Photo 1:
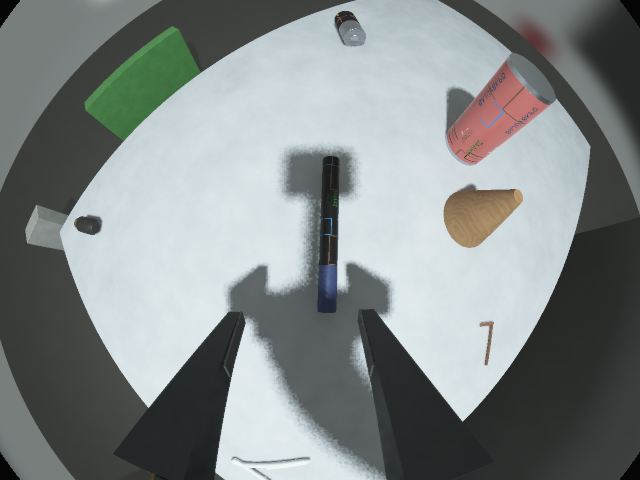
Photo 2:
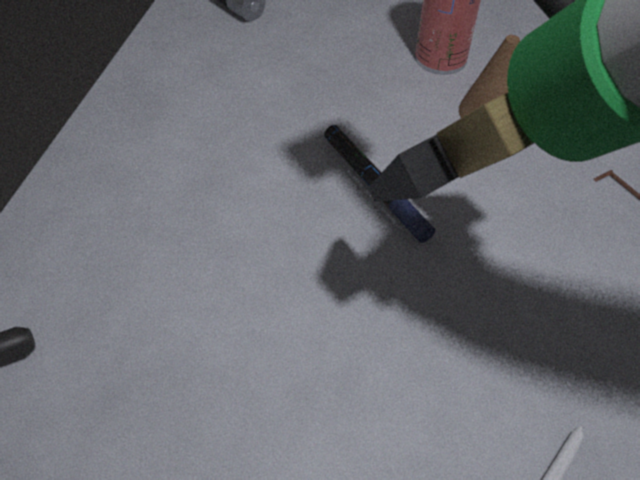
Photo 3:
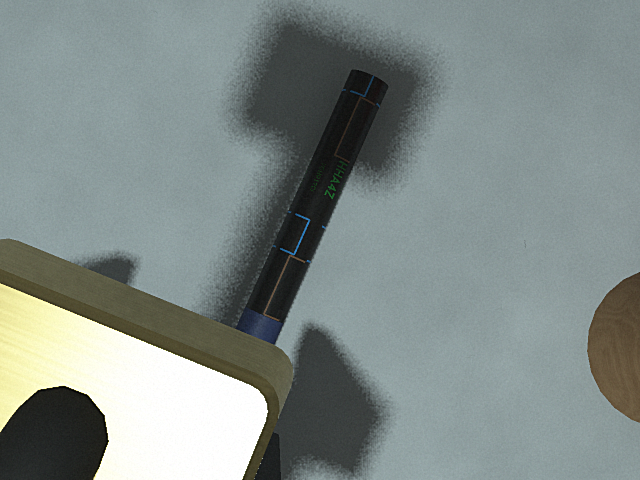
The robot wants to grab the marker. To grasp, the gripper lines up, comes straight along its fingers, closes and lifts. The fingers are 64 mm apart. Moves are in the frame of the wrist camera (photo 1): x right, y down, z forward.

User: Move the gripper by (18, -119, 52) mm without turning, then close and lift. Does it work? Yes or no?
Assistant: No

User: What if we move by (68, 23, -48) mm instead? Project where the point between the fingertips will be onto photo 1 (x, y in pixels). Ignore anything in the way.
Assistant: (451, 390)

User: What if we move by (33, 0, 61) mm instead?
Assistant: (347, 292)

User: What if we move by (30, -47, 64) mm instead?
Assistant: (343, 234)

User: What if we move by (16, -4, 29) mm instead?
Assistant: (327, 298)

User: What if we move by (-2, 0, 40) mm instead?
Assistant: (302, 299)

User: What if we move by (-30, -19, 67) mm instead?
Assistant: (271, 268)

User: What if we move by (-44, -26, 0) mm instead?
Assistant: (222, 268)
